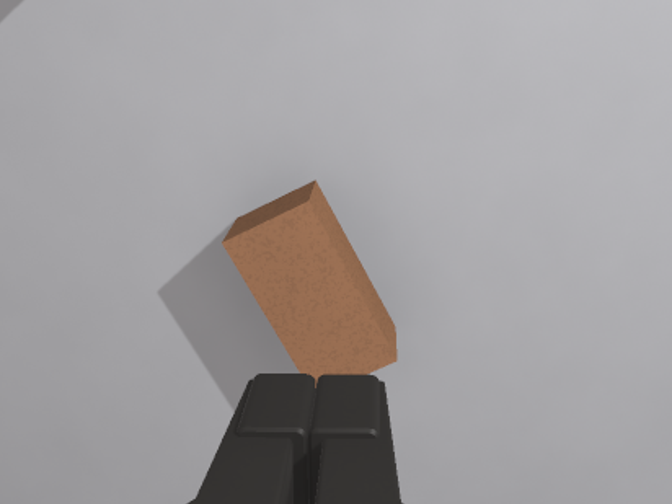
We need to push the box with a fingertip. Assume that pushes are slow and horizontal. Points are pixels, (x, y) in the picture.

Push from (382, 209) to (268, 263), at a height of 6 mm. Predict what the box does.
It slides, and turns counterclockwise by about 55° (seen from above).

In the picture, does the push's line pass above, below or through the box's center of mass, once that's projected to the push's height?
Above it

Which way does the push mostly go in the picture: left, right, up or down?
left
